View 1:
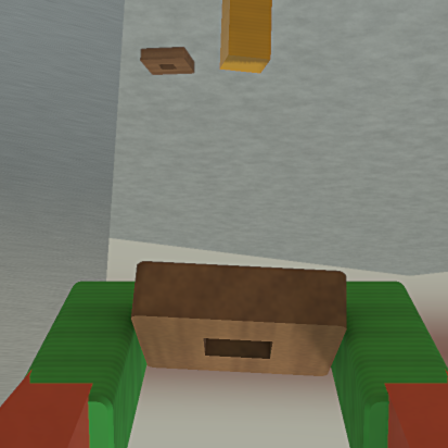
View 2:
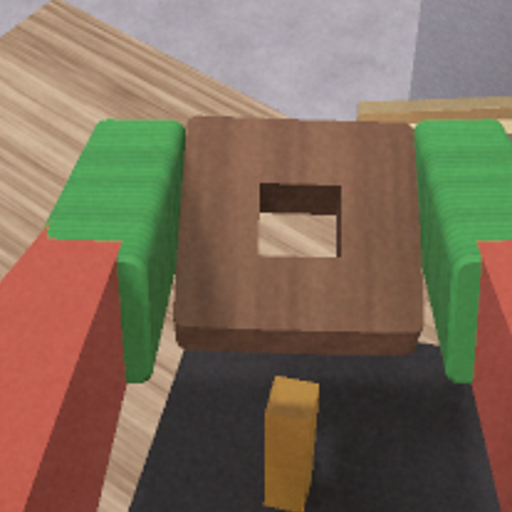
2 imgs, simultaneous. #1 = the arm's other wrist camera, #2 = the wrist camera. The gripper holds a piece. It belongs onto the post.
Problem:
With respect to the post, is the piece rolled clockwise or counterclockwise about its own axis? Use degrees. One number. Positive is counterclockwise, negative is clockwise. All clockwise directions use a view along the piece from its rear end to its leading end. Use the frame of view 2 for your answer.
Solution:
+12.2
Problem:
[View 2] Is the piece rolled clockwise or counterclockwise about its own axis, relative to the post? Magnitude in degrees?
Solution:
counterclockwise, 12.2 deg
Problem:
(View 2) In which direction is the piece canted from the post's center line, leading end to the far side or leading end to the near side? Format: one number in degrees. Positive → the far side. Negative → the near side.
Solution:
+12.3
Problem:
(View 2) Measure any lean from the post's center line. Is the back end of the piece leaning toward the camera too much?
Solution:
Yes
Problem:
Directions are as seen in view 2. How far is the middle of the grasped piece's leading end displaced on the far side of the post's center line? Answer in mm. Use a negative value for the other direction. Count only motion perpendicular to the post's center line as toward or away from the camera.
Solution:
-0.2
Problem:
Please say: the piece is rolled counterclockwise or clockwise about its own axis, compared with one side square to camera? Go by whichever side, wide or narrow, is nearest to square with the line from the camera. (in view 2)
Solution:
counterclockwise
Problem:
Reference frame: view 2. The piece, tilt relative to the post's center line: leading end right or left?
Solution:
left
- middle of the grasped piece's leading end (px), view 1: (240, 297)
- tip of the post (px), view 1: (244, 64)
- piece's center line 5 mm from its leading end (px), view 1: (238, 334)
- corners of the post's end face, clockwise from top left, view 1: (228, 54), (270, 59), (260, 73), (219, 69)
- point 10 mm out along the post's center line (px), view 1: (242, 132)
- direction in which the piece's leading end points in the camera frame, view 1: [0.05, -0.89, 0.45]
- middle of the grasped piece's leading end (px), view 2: (297, 248)
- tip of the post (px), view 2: (292, 398)
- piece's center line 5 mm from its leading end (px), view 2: (299, 228)
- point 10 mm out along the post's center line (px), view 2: (294, 358)
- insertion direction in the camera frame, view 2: [-0.03, 0.80, 0.60]
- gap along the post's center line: 32.8 mm
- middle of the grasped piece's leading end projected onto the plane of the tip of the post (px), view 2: (290, 399)
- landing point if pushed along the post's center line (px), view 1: (247, 64)
